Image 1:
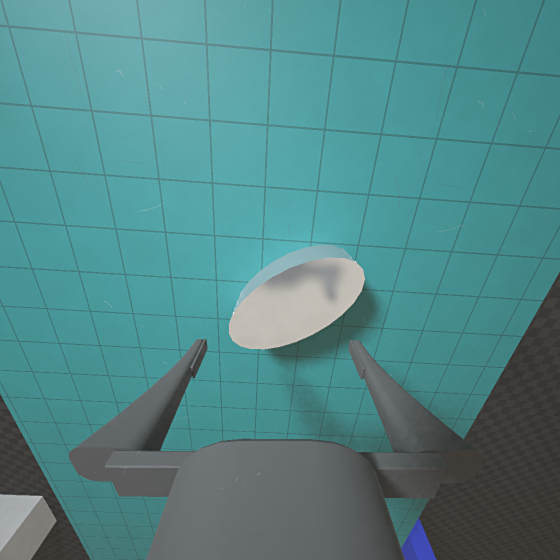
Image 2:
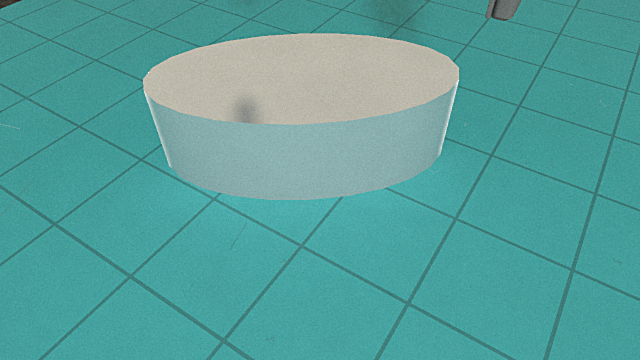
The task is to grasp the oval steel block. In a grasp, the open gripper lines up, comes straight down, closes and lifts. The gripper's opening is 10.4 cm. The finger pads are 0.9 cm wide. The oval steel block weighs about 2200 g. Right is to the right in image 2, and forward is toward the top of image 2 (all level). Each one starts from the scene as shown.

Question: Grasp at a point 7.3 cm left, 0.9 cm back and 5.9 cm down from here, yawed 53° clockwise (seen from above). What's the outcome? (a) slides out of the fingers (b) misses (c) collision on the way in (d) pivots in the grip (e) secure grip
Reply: a

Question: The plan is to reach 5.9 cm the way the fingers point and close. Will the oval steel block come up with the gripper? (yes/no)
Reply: no

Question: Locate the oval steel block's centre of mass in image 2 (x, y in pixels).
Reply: (304, 113)

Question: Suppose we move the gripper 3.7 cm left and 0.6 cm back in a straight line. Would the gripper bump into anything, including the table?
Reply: No

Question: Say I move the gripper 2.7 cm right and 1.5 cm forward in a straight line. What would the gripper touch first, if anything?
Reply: Nothing
